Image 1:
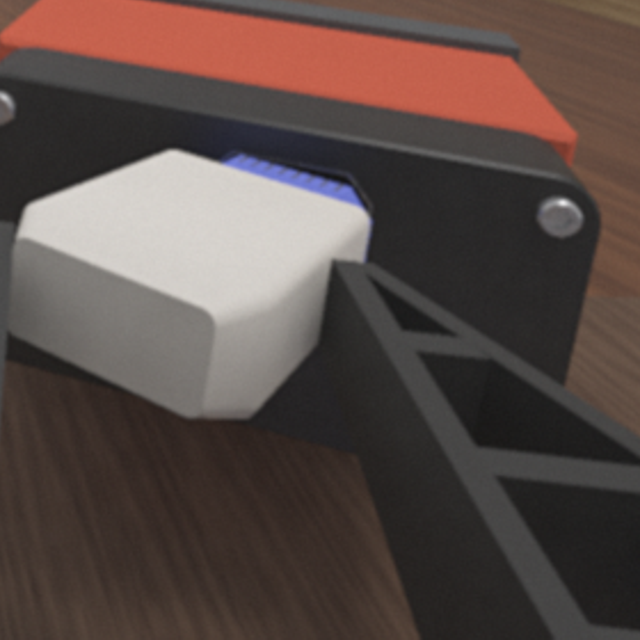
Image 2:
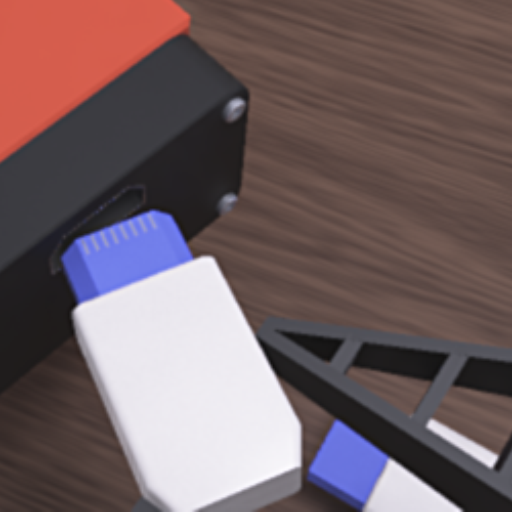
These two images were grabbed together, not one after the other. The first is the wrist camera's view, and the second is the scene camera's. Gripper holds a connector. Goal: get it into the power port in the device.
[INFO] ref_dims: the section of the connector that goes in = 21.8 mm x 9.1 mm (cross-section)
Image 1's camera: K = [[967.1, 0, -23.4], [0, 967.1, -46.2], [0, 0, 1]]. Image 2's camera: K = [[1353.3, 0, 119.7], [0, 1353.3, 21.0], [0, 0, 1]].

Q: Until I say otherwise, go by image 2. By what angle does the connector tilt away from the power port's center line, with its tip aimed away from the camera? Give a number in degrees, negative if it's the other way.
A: 12
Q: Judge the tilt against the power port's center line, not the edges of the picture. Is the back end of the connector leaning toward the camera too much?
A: Yes
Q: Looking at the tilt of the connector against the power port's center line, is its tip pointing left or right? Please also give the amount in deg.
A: Right, 16 degrees
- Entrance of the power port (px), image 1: x=284, y=196
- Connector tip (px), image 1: x=289, y=202
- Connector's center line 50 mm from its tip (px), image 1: x=124, y=307
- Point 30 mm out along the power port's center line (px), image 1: x=285, y=298
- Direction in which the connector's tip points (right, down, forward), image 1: [0.58, 0.01, 0.81]
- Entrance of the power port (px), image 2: x=98, y=224
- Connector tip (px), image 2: x=116, y=238
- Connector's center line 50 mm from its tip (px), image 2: x=229, y=478
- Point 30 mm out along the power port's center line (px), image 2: x=207, y=337
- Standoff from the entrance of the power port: 4.9 mm
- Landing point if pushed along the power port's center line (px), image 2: x=99, y=220
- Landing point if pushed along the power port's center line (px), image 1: x=288, y=188
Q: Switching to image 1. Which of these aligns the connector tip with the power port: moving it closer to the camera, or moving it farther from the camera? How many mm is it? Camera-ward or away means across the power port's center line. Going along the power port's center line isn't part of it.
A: Farther, 1.2 mm
